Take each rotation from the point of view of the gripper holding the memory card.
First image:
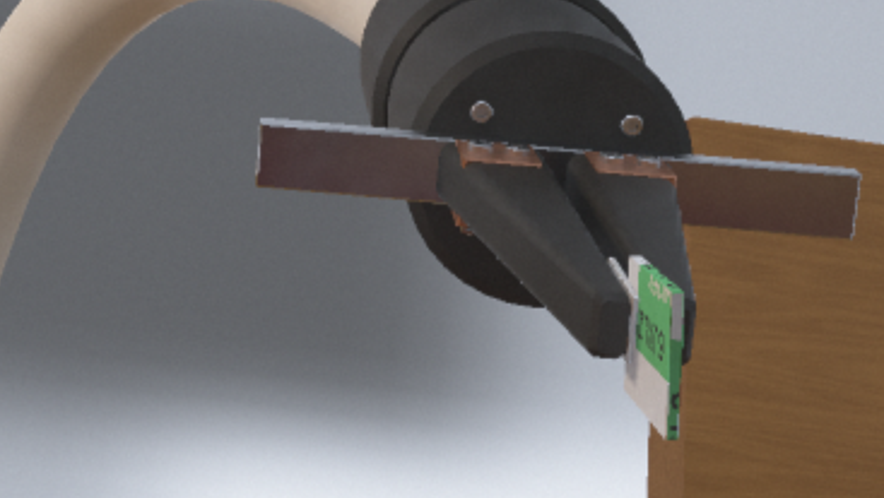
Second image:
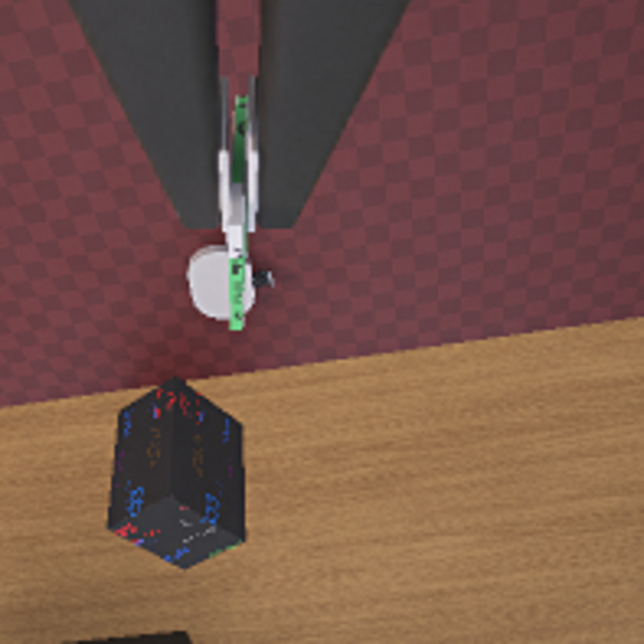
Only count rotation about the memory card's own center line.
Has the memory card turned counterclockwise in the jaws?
no
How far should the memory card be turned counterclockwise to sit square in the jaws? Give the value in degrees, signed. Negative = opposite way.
+3
